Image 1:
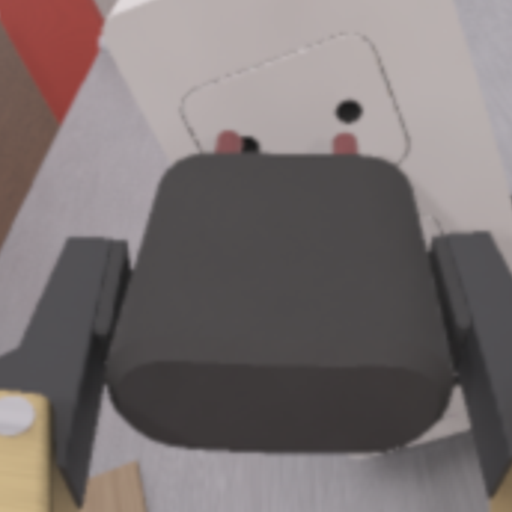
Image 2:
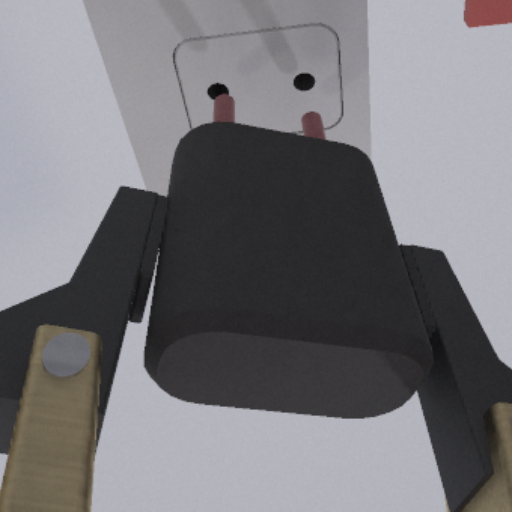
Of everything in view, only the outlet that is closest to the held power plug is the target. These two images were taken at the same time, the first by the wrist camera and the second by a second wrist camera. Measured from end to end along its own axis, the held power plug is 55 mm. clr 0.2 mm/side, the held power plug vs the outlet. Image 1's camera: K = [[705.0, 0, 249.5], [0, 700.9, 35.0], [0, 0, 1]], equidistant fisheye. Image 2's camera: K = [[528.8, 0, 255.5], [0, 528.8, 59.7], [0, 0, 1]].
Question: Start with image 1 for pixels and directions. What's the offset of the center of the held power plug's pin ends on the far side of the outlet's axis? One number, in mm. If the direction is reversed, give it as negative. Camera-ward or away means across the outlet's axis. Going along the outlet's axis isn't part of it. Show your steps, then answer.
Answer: Image 1: tip at (287, 141), outlet at (297, 130)
Image 2: tip at (268, 110), outlet at (261, 87)
Let g be the gap along the axis, d the offset away from image 1's camera, and s the offset to the right in image 1
s ≈ -1.8 mm
In image 1 it looks 1.8 mm out along the axis: 0.5 g + 0.86 d + 0.01 s = 1.8
In image 2 it looks 4.9 mm out along the axis: 0.57 g - 0.8 d - 0.2 s = 4.9
Solving: g = 6.0 mm, d = -1.4 mm
Final answer: -1.4

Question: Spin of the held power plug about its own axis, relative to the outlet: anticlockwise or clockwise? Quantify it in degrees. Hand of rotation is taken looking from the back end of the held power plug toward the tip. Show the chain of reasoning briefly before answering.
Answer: Across its tip, its midline runs from (216, 139) to (357, 142)
Matched to the outlet, that would run from (223, 161) to (353, 118)
So it's rolled about 23° clockwise
Final answer: clockwise, 23°

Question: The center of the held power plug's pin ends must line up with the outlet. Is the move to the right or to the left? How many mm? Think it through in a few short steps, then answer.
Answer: Tip at (287, 141), outlet at (297, 130)
Gap along the axis ≈ 6.0 mm
Pushed straight in, it lands at (286, 123)
Its miss has a component of 10.5 px to the left
Scale that way ≈ 5.79 px/mm
Offset = 10.5 / 5.79 = 1.8 mm
Final answer: right, 1.8 mm

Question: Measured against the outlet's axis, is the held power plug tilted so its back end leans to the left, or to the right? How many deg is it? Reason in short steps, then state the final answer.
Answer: Tip at (287, 141)
50 mm back along its center line: (279, 378)
If it were straight, that would be at (290, 376)
The difference has a component of 10.8 px to the left
At about 9.37 px/mm, that's 10.8 / 9.37 = 1.2 mm
Its back end leans asin(1.2 / 50) = 1° that way, so its tip points to the right
Final answer: left, 1°
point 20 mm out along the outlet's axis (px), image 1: (300, 196)
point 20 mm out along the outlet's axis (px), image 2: (262, 148)
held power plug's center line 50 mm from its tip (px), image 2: (288, 341)
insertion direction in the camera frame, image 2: [-0.01, -0.53, 0.85]
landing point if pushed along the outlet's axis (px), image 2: (267, 93)
